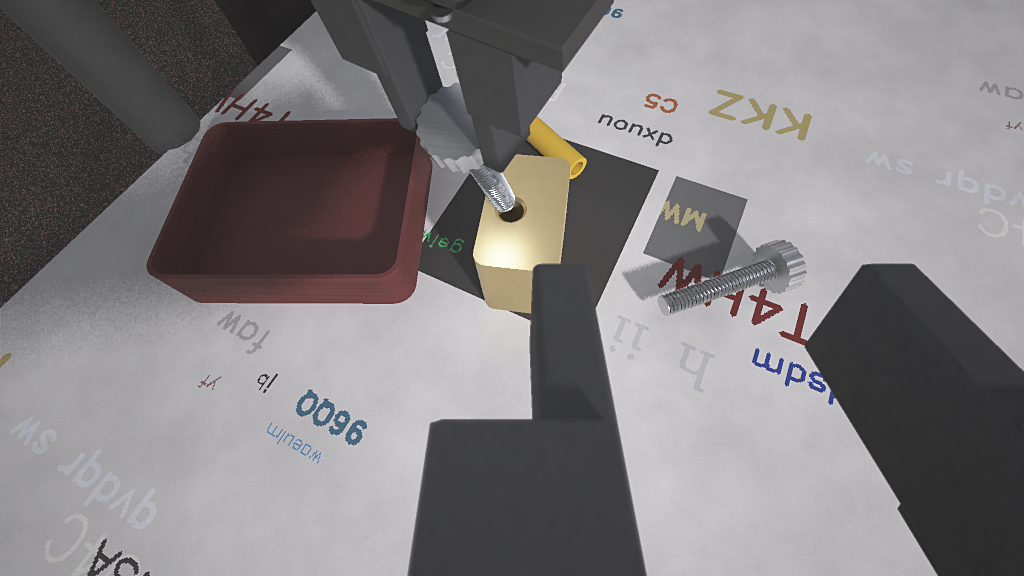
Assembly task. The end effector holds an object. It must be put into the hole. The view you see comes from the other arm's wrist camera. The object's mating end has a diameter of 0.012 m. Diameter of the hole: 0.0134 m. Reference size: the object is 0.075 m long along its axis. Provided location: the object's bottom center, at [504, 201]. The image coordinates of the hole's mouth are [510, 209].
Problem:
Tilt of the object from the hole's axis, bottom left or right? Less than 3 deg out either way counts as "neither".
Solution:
Right
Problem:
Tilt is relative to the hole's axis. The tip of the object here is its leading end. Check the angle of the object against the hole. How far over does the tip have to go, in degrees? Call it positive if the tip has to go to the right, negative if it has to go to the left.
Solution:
-10.0°
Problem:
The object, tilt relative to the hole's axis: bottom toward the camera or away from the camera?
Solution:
Away
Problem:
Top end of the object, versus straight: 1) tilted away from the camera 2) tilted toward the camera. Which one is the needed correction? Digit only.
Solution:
1
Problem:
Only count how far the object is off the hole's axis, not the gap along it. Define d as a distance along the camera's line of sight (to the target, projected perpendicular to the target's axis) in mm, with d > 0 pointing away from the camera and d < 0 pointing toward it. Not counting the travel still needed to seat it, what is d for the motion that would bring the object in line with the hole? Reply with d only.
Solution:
-1.7
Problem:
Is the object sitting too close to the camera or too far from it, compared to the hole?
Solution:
Too far
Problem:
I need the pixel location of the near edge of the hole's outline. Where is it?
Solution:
[511, 220]
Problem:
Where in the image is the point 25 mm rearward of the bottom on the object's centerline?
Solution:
[491, 181]
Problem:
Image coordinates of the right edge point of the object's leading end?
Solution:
[515, 199]
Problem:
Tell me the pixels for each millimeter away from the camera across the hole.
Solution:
1.6
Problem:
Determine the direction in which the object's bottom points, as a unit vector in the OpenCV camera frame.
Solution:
[0.20, 0.17, 0.96]
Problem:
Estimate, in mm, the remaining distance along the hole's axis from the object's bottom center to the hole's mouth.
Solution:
4.8 mm
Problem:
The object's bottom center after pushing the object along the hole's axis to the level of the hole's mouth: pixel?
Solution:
[504, 207]
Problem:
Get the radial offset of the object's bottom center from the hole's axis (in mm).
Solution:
3.4 mm
